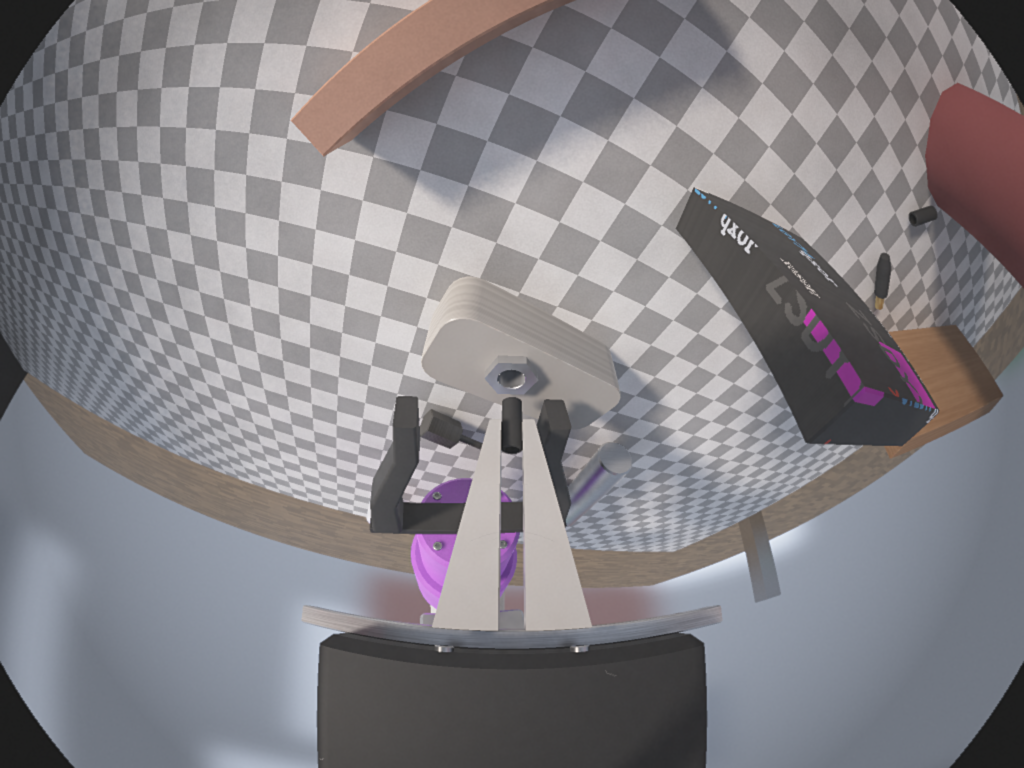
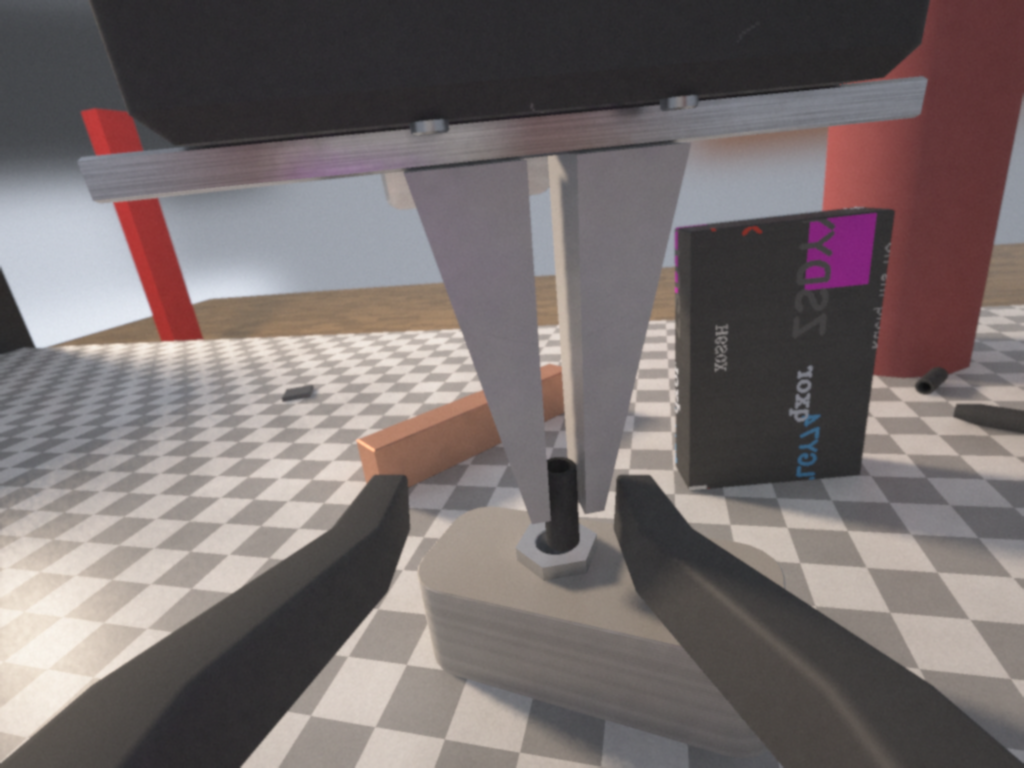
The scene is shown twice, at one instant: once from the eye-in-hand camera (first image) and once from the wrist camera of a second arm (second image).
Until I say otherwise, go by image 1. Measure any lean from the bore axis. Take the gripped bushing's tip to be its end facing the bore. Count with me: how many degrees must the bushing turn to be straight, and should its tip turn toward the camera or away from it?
5 degrees, away from the camera.

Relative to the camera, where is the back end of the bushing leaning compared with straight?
Away from the camera

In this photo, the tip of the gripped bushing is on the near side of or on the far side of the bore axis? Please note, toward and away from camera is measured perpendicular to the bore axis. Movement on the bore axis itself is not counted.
far side

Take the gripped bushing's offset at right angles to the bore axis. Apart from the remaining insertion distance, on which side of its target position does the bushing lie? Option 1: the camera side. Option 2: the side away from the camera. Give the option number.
2

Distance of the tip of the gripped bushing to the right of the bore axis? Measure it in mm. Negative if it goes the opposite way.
0.3

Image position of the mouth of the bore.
(511, 379)

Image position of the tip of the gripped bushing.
(512, 402)

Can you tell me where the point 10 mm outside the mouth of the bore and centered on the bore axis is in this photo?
(511, 401)

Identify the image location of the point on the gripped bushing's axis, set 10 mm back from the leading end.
(512, 426)

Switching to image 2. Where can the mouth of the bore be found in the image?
(556, 540)

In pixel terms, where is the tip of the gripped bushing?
(563, 539)

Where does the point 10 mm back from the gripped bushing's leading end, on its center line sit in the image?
(560, 502)

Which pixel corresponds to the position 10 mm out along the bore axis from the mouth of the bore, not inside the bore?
(552, 504)

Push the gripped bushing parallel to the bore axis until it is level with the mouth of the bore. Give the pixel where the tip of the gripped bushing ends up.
(564, 558)

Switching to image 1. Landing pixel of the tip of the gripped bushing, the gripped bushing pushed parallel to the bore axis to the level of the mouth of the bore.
(512, 391)
